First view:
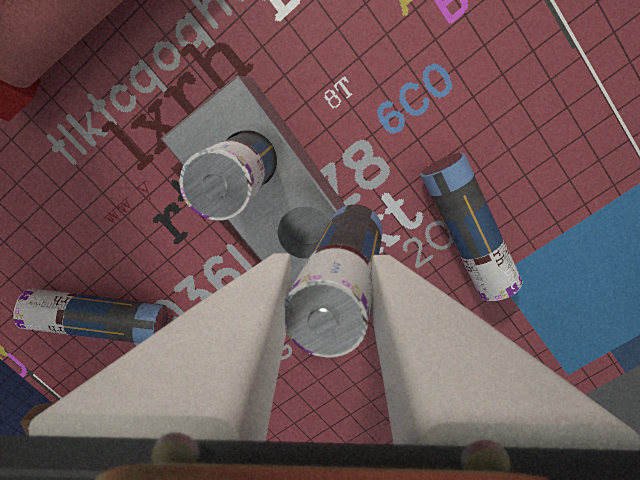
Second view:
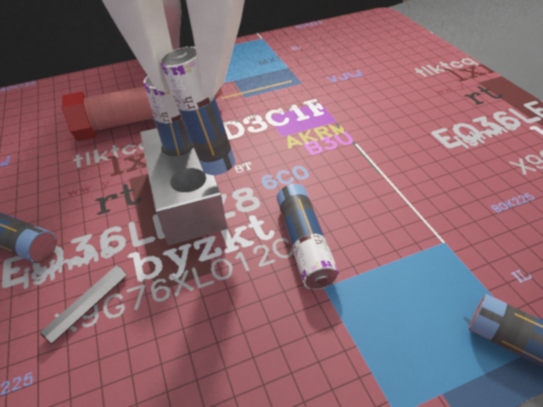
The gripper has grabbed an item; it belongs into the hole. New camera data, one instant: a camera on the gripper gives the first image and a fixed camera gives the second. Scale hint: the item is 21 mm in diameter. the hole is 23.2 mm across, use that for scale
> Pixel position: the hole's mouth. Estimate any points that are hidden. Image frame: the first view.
(304, 233)

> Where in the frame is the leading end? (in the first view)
(355, 230)

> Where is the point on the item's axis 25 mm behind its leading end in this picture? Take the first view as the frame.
(347, 253)

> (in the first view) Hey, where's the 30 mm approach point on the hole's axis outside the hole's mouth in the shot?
(299, 259)

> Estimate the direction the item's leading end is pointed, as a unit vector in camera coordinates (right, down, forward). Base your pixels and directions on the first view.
[0.19, -0.33, 0.93]

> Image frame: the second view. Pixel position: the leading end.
(219, 164)

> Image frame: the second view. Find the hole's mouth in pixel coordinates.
(188, 179)

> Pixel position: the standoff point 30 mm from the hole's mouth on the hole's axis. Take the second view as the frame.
(178, 142)

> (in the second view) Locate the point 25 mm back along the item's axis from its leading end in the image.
(206, 130)

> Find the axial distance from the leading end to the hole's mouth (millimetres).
12.6

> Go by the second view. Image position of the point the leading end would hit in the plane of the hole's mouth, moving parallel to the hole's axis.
(221, 179)

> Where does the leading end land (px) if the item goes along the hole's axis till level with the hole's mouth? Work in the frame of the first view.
(354, 221)

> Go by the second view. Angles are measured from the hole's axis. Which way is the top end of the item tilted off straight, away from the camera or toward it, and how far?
Away from the camera, 4 degrees

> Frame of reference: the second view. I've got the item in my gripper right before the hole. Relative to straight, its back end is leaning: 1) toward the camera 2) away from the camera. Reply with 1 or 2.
2

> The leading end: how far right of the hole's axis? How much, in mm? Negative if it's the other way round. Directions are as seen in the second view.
20.5

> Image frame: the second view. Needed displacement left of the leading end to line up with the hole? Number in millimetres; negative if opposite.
20.5

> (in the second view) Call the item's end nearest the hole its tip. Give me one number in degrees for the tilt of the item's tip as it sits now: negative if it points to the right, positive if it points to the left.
-8°

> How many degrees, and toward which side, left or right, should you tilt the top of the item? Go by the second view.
8 degrees, right

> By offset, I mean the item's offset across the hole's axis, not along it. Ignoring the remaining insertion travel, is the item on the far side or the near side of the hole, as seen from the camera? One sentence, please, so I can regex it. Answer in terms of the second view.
It is on the near side.

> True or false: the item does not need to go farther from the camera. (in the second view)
False
